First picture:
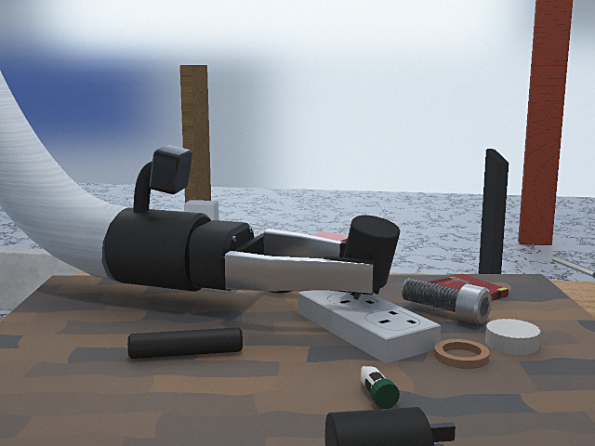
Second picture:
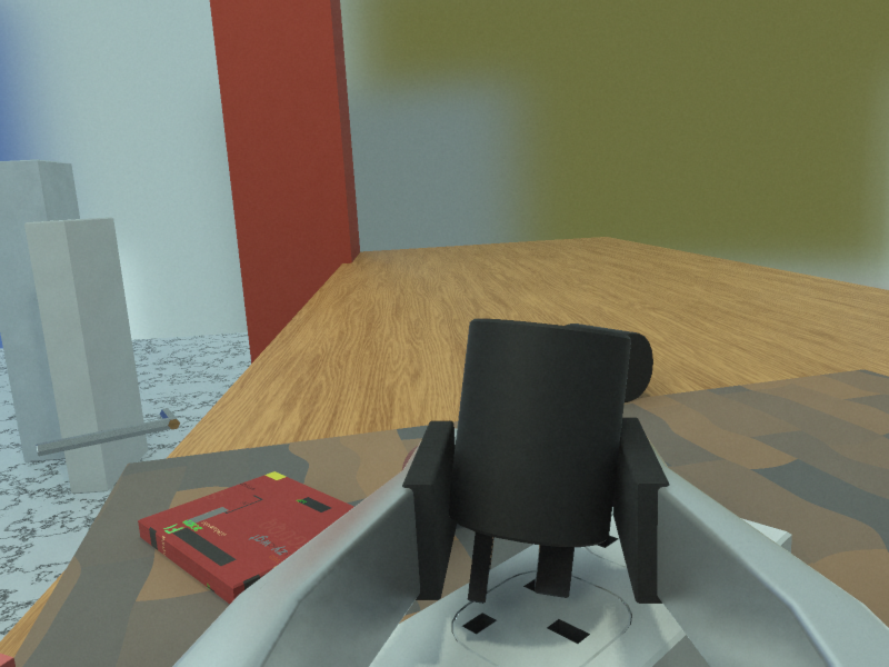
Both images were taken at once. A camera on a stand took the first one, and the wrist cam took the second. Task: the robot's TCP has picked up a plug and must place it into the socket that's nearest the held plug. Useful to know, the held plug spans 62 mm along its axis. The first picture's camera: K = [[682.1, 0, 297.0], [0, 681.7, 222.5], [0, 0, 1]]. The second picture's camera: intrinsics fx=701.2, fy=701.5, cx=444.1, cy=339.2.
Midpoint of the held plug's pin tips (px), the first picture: (359, 293)
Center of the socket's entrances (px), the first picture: (352, 300)
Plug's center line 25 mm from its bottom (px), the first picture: (365, 267)
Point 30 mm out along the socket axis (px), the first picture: (353, 265)
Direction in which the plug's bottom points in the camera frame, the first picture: [-0.17, 0.89, 0.42]
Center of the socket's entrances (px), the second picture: (541, 618)
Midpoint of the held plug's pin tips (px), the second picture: (519, 588)
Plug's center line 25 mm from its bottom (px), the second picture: (531, 484)
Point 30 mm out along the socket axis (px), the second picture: (537, 497)
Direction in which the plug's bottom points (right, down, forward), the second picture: [-0.12, 0.99, -0.01]
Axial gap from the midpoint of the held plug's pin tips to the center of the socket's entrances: 0.0048 m
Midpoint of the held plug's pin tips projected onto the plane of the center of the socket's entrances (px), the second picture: (520, 606)
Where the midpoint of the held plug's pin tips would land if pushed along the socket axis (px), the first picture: (359, 298)
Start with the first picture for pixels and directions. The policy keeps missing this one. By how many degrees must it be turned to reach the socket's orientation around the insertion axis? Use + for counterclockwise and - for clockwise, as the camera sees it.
-39.4°
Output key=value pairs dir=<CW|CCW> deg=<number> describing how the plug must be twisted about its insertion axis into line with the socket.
dir=CW deg=39.4
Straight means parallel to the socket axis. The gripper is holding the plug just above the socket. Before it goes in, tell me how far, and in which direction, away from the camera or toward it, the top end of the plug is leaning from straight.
11.6 degrees, toward the camera
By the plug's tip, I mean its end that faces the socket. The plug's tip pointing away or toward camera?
away
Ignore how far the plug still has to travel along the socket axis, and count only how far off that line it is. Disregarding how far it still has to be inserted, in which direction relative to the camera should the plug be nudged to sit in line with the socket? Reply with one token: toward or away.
toward
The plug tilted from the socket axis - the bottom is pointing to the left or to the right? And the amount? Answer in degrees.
Left, 11.0°
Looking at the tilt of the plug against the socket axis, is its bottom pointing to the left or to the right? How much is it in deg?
Left, 11.0°
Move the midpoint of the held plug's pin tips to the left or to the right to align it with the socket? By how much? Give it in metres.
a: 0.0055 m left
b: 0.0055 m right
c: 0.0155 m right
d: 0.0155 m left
a
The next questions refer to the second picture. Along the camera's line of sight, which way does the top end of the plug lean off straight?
Away from the camera
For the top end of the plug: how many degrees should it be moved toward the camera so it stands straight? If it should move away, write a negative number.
+13.4°
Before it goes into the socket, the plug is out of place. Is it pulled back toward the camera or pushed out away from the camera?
Pushed out
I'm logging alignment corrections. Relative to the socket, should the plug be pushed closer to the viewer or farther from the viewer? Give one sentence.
It should be pushed closer to the viewer.
